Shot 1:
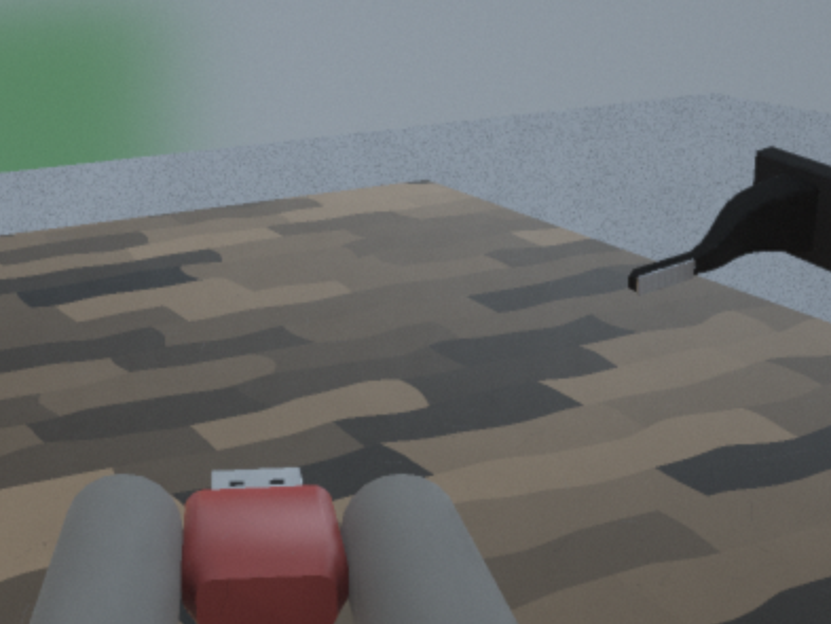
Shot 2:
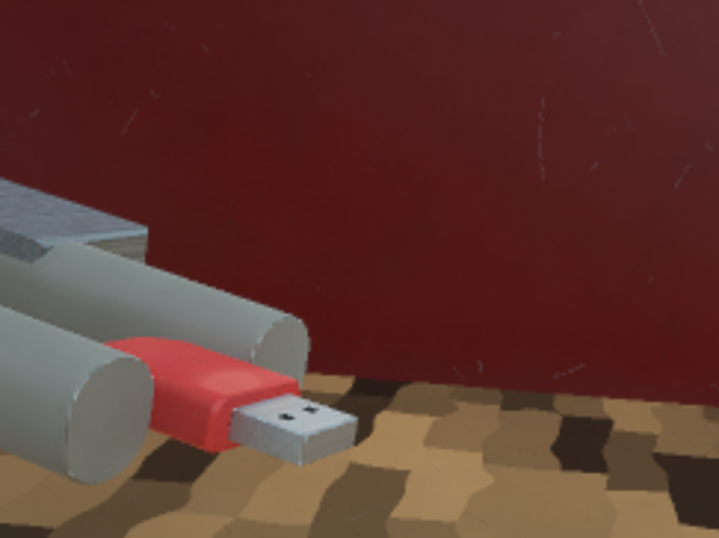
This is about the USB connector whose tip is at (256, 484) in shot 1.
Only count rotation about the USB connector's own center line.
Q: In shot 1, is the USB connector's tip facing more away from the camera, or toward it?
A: Away
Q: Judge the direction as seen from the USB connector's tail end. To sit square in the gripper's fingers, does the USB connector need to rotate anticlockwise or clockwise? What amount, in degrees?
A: 3° clockwise
